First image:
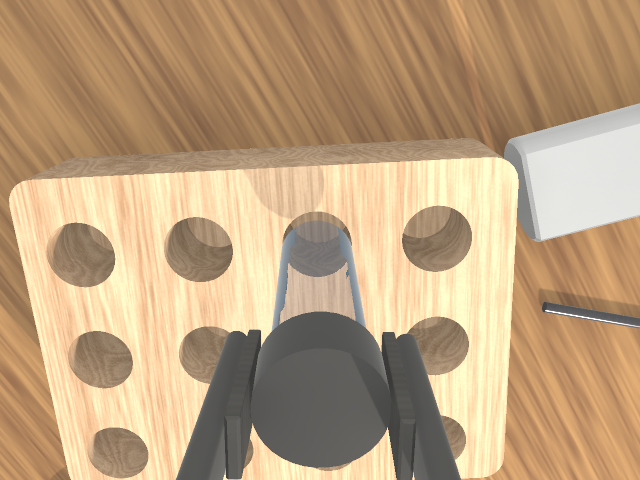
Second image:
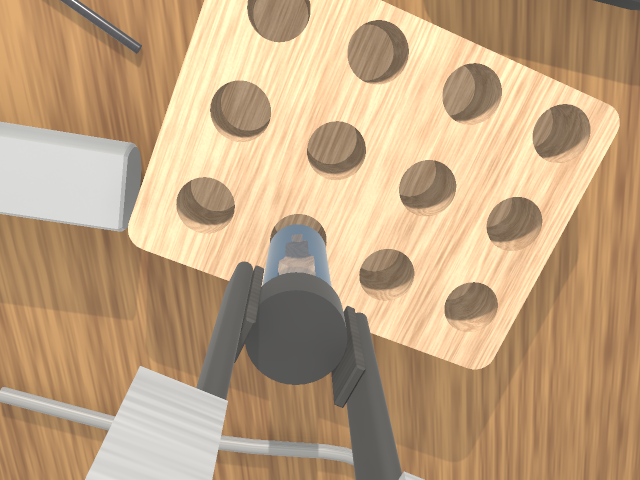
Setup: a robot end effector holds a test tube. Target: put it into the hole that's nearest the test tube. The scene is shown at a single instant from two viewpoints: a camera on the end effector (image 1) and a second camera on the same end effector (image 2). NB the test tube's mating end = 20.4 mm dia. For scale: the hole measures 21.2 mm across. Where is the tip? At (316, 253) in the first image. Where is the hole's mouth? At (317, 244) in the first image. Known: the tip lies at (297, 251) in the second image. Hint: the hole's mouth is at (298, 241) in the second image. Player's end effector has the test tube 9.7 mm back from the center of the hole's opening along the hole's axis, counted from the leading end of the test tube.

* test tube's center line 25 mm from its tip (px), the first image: (317, 289)
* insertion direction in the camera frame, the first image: [0.01, -0.32, 0.95]
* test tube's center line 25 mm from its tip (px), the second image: (297, 273)
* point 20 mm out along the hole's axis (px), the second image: (298, 258)
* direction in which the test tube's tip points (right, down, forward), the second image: [-0.03, -0.26, 0.97]
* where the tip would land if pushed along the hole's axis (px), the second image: (297, 243)
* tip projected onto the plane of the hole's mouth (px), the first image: (317, 242)
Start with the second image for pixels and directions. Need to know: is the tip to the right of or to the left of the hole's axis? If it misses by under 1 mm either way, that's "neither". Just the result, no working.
neither
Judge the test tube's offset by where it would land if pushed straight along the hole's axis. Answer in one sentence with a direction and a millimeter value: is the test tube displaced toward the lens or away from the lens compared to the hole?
It is displaced 1 mm away from the lens.
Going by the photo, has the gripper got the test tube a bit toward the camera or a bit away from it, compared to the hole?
A bit away from the camera, 1 mm.
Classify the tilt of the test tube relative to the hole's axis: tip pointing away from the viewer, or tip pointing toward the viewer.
away
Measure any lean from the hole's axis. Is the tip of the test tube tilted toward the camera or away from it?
away
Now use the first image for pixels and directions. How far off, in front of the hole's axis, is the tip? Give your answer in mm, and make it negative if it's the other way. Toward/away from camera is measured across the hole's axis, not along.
1
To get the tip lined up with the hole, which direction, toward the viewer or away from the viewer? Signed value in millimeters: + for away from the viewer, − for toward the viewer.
1
